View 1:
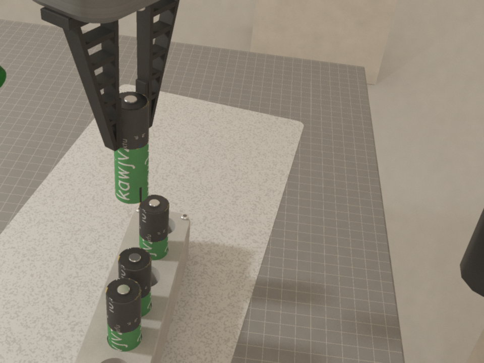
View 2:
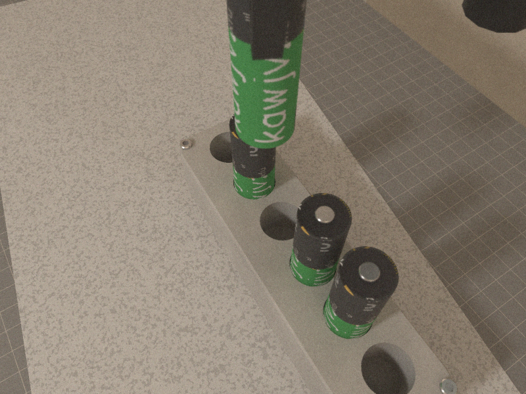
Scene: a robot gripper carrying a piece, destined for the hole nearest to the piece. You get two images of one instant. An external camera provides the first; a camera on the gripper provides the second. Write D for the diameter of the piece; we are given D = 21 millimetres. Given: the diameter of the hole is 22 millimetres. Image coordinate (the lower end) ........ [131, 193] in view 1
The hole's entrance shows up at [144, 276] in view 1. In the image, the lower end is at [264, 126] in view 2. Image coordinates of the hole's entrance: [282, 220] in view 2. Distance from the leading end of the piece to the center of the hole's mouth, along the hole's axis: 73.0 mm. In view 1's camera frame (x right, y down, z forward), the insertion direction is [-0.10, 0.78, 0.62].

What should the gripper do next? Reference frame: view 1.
Shift the piece 8 mm right and 4 mm to the near side. Then push it straight in.
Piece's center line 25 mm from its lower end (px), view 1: [131, 162]
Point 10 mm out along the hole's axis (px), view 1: [144, 266]
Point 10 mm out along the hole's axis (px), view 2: [282, 210]
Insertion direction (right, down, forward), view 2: [0.00, 0.55, 0.84]
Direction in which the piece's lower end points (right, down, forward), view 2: [0.00, 0.55, 0.84]
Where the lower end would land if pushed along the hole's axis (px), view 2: [263, 225]
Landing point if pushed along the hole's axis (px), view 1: [132, 272]
